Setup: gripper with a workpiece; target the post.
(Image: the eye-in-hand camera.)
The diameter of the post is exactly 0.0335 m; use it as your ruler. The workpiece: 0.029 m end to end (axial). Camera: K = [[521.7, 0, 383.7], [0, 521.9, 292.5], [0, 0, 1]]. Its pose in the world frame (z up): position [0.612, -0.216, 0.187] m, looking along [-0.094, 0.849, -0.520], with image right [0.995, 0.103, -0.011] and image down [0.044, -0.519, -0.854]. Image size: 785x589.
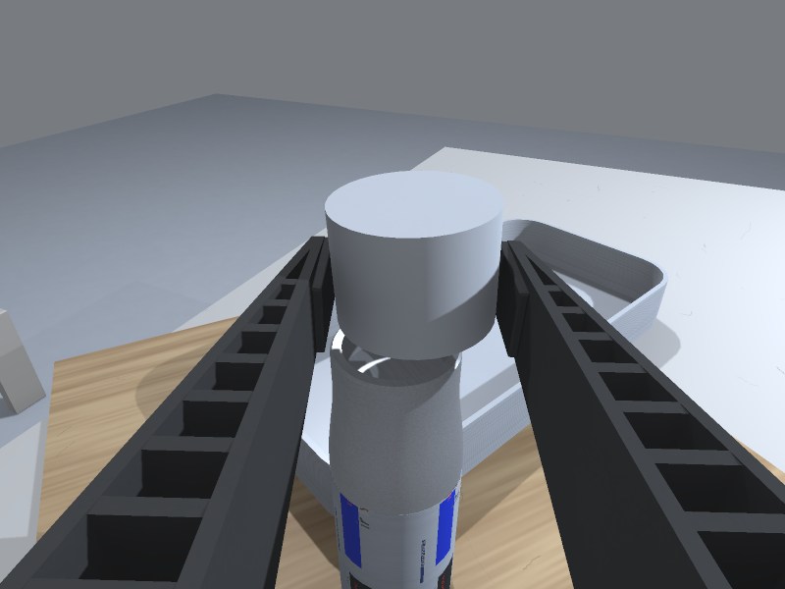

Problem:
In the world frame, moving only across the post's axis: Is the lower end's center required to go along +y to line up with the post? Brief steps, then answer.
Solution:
Move right ≈ -4.8 mm, along [1.00, 0.06, 0.00]
Move farther from the camera ≈ -2.2 mm, along [-0.06, 1.00, 0.00]
y: -4.8 × 0.06 + -2.2 × 1.0 = -2.5 mm
Answer: no

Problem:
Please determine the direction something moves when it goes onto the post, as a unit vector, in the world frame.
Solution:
[0.00, 0.00, -1.00]

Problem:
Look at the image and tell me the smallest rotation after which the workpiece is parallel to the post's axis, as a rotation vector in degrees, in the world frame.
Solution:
[0, 2, 0]

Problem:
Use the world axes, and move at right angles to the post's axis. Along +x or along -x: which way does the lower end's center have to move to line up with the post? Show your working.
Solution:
Move right ≈ -4.8 mm, along [1.00, 0.06, 0.00]
Move farther from the camera ≈ -2.2 mm, along [-0.06, 1.00, 0.00]
x: -4.8 × 1.0 + -2.2 × -0.06 = -4.7 mm
Answer: -x

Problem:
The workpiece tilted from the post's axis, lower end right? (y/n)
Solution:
yes
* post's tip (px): [395, 343]
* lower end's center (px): [415, 311]
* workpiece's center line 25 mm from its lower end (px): [413, 217]
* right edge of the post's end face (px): [459, 345]
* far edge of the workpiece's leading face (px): [415, 273]
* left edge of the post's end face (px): [332, 342]
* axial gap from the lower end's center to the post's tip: 8.4 mm
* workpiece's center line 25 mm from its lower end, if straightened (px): [417, 217]
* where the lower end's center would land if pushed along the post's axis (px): [414, 338]
